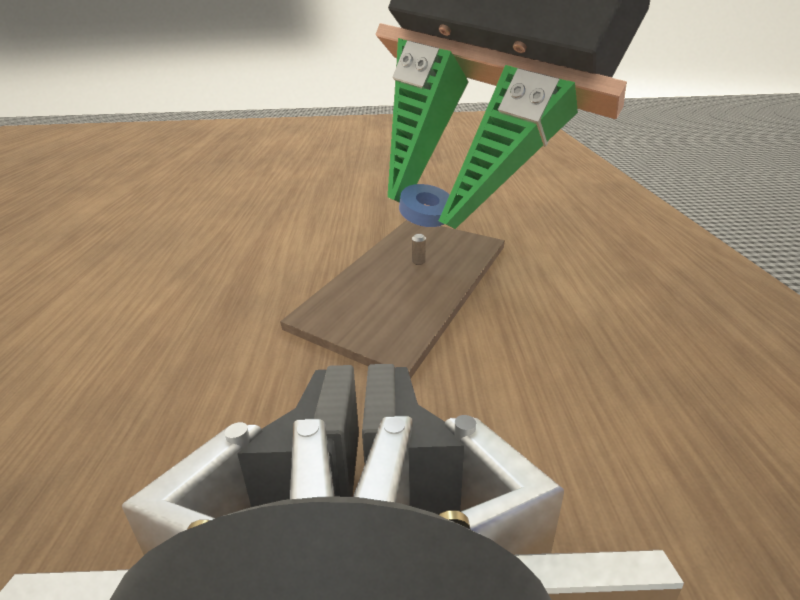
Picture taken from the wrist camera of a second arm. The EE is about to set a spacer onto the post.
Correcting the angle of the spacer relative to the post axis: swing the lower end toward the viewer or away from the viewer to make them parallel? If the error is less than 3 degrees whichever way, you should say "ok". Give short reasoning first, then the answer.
If it were straight, the spacer would be seen about 66° from end-on
It's seen about 57° from end-on
Its top leans 66 - 57 = 9° toward the viewer, so its lower end points away from the viewer
So: toward
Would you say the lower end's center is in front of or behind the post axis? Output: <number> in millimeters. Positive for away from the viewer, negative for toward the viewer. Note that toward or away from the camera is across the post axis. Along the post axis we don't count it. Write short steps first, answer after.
Lower end at [425, 211], post at [418, 236]
Gap along the axis ≈ 11.3 mm
Pushed straight on, it lands at [424, 232]
Its miss has a component of 3.6 px away from the viewer
Scale that way ≈ 0.94 px/mm
Offset = 3.6 / 0.94 = 3.8 mm
So: 3.8
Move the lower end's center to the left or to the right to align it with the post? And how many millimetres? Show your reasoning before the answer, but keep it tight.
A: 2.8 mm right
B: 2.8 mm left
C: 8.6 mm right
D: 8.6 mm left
Lower end at [425, 211], post at [418, 236]
Gap along the axis ≈ 11.3 mm
Pushed straight on, it lands at [424, 232]
Its miss has a component of 5.7 px to the right
Scale that way ≈ 2.02 px/mm
Offset = 5.7 / 2.02 = 2.8 mm
So: B
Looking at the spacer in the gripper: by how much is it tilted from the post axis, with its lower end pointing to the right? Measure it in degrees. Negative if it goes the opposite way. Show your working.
Lower end at [425, 211]
10 mm back along its center line: [429, 193]
If it were straight, that would be at [425, 191]
The difference has a component of 3.7 px to the right
At about 2.15 px/mm, that's 3.7 / 2.15 = 1.7 mm
Its top leans asin(1.7 / 10) = 10° that way, so its lower end points to the left
So: -10
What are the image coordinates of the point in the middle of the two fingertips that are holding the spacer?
[421, 213]
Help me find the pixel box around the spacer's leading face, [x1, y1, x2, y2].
[399, 196, 451, 227]
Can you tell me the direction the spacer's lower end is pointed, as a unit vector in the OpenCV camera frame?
[-0.14, 0.67, 0.73]
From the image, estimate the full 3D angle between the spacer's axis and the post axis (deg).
14
